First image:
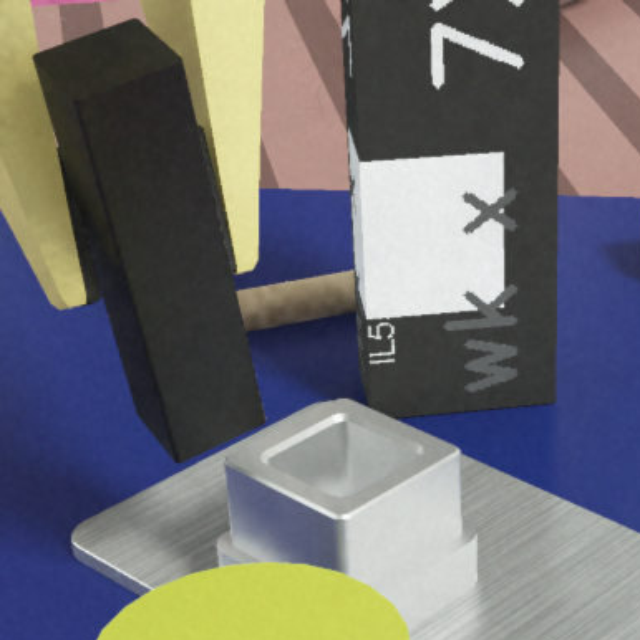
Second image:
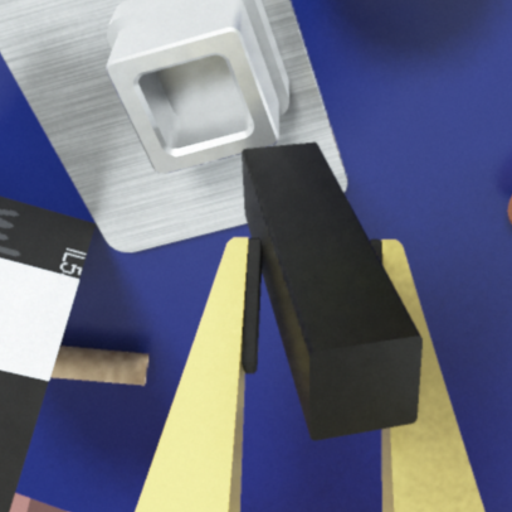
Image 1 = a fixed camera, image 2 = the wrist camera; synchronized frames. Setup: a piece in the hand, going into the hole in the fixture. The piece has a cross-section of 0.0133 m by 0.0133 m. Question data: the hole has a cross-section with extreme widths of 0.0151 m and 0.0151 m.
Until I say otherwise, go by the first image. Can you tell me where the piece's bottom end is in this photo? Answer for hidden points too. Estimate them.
(201, 417)

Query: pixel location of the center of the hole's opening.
(342, 453)

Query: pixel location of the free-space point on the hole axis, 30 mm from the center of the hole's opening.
(330, 246)

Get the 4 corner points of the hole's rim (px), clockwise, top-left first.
(260, 456), (342, 413), (423, 450), (341, 496)

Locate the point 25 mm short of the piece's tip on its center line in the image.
(161, 265)

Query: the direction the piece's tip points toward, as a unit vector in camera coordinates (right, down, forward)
[0.08, 0.76, 0.65]

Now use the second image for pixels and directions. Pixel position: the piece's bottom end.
(281, 180)

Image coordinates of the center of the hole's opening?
(194, 106)

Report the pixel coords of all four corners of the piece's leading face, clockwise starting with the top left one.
(241, 149), (318, 141), (318, 209), (244, 217)

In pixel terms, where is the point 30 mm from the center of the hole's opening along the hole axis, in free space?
(176, 213)

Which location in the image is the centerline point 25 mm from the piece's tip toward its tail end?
(311, 256)

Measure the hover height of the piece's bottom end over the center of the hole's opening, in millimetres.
4

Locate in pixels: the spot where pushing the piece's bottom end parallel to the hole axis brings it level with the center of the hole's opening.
(281, 167)

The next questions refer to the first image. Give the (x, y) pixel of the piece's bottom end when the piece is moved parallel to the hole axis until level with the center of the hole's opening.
(203, 443)

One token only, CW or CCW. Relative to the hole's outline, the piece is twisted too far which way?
CW

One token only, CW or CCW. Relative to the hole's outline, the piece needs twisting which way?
CCW

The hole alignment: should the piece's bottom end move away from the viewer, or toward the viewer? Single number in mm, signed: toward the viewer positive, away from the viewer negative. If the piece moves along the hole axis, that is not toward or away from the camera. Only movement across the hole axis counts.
6

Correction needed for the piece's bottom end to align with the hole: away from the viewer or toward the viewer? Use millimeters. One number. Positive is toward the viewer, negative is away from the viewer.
6

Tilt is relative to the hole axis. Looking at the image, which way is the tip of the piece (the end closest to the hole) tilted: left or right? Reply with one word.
right

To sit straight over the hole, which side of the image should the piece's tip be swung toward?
Left

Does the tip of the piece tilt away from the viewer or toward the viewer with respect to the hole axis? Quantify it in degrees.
11° away

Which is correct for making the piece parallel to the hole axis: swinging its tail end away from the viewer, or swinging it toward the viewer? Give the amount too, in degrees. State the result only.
11° away
